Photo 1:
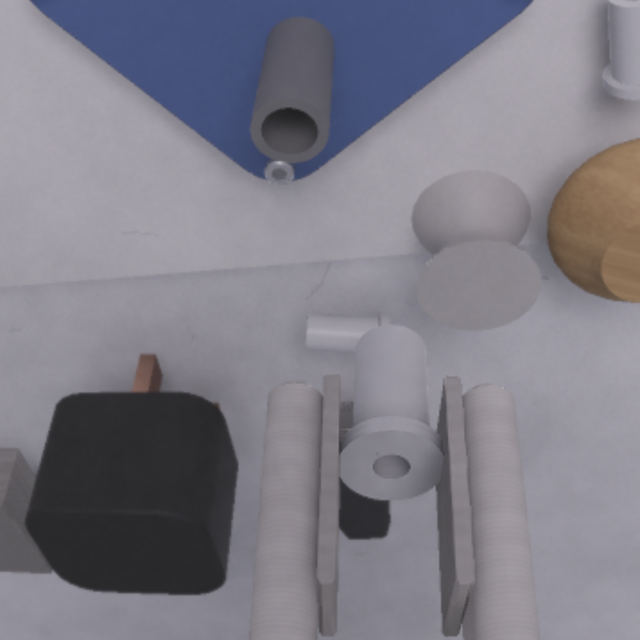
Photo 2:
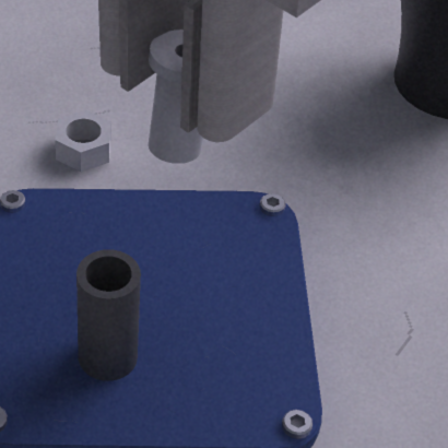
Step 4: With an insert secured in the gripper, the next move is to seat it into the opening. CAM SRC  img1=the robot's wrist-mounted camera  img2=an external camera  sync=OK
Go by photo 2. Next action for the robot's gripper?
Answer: Tilt the insert's back end 4° left and 5° closer to the camera, pivoting on its tip. Shift the insert 10 mm left and 11 mm farther from the camera. Then push it straight in.
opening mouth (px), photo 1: (289, 131)
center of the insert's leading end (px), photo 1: (390, 351)
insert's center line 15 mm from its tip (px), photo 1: (391, 446)
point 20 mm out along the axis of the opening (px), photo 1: (279, 216)
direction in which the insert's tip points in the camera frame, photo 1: [0.02, -0.59, 0.81]
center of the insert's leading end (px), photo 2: (174, 146)
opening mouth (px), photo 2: (108, 273)
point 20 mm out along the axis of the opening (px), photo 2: (109, 199)
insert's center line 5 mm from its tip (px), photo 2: (178, 121)
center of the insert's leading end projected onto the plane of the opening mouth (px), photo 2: (163, 320)
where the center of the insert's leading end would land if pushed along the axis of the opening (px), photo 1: (387, 136)
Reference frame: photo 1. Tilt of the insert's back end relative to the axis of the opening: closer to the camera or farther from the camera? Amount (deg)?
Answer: closer, 6°
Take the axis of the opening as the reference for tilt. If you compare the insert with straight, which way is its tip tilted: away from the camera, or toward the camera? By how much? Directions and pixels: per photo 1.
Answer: Away from the camera, 6 degrees
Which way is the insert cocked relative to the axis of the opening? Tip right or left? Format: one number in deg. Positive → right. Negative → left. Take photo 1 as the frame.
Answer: 1
